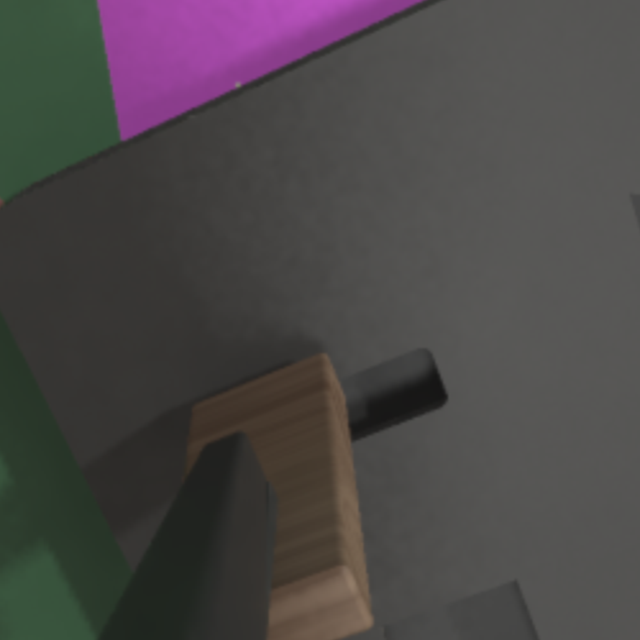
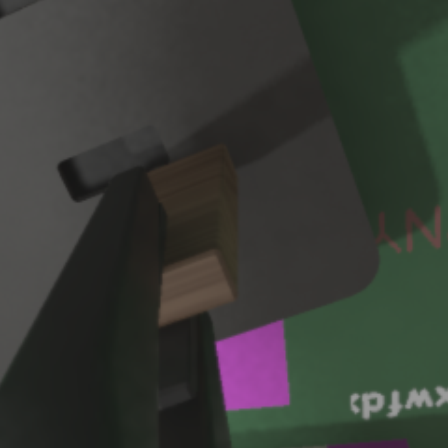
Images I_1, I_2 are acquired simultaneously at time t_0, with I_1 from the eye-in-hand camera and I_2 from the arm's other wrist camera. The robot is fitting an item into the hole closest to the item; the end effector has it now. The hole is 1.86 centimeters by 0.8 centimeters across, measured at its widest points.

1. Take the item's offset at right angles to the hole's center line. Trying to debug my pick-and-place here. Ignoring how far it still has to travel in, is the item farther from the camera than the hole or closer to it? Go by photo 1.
Closer

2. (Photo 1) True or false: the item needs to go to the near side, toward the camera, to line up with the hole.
False

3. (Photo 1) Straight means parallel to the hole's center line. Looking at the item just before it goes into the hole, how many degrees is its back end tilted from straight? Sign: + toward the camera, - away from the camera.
-4°

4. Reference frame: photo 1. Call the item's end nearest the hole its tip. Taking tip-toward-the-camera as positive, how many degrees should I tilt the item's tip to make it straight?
-4 degrees

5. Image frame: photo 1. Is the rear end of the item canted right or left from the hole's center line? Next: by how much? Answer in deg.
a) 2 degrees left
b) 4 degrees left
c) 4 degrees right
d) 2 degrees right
d

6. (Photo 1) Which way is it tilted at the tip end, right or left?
left

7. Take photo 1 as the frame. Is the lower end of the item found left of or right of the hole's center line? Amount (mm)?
left, 12 mm

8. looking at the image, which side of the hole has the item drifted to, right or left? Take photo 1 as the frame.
left

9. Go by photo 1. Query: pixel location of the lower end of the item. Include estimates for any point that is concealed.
[268, 402]

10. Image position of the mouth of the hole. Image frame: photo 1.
[367, 403]

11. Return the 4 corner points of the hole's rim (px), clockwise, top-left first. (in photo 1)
[283, 402], [428, 344], [451, 404], [308, 459]

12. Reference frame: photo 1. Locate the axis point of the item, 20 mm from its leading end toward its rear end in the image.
[267, 472]

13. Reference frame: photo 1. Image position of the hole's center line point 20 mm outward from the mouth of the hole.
[372, 459]

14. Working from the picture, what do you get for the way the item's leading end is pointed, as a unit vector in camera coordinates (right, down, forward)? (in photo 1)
[0.05, -0.52, 0.85]

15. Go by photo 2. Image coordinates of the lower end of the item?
[182, 179]

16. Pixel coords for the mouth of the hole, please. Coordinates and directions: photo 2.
[113, 164]

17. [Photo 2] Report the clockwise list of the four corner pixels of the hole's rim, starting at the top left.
[54, 163], [154, 123], [172, 165], [74, 204]

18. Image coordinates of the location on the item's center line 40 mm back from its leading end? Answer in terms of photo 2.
[167, 262]

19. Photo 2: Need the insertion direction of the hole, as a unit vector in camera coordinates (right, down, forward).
[0.09, -0.46, 0.89]

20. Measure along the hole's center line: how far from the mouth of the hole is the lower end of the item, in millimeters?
4 mm

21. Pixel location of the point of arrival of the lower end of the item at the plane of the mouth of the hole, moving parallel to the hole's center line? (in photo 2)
[183, 172]

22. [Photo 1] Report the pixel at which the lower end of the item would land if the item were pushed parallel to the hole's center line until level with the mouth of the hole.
[269, 392]
